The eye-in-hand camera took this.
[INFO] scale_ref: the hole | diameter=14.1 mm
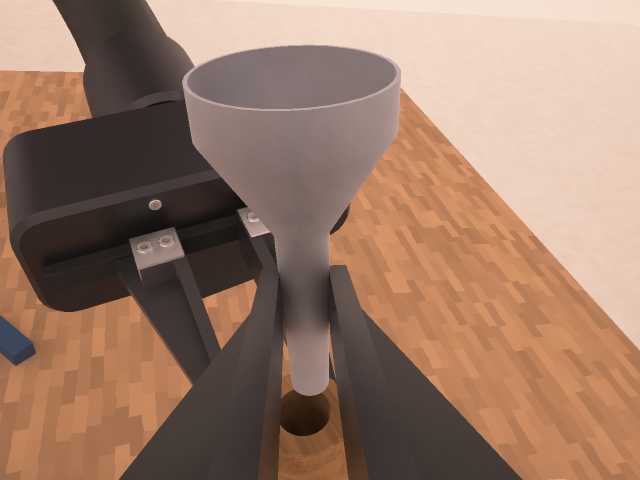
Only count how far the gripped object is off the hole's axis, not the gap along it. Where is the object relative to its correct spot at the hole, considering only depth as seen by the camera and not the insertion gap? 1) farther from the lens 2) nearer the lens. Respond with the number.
1
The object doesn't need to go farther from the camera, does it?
No, it doesn't.
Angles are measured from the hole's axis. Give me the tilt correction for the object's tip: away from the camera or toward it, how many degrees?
Away from the camera, 8°
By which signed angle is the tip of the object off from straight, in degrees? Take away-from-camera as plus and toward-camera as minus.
-8°
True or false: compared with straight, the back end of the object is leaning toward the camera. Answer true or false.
false
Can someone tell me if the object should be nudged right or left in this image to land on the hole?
It should be nudged left.
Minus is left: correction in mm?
-2.1 mm
